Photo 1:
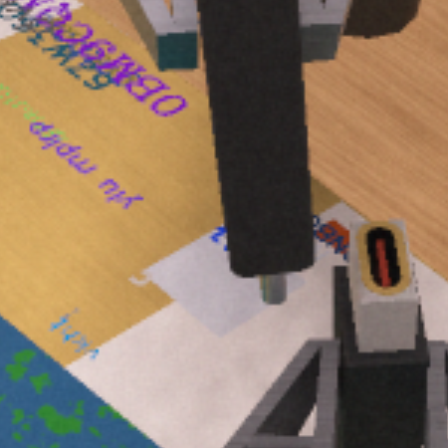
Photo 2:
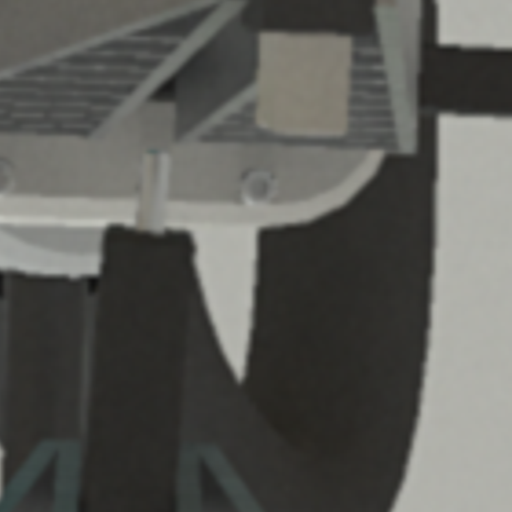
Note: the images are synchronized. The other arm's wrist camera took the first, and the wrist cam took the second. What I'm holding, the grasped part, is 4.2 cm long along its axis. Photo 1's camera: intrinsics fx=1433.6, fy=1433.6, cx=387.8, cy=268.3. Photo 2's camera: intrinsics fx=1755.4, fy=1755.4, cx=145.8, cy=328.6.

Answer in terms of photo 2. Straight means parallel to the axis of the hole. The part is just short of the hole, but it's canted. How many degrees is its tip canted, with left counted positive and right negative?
-2°
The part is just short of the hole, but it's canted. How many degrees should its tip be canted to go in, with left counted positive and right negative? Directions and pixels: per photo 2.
+2°
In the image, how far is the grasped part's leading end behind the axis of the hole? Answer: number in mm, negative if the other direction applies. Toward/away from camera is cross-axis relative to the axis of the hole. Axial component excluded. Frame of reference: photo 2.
3
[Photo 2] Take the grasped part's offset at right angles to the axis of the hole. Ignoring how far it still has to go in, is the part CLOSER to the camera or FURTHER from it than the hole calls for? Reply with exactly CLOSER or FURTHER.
FURTHER
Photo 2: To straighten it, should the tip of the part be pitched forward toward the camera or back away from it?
The tip should be pitched forward toward the camera.
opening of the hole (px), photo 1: (383, 257)
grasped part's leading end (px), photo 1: (271, 277)
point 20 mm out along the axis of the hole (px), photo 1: (390, 106)
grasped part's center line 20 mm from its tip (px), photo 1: (255, 115)
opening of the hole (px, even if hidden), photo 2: (299, 131)
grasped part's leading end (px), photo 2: (155, 149)
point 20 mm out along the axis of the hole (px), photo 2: (287, 365)
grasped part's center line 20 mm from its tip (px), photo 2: (137, 379)
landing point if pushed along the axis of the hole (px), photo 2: (156, 123)
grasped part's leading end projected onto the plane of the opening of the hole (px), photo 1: (272, 293)
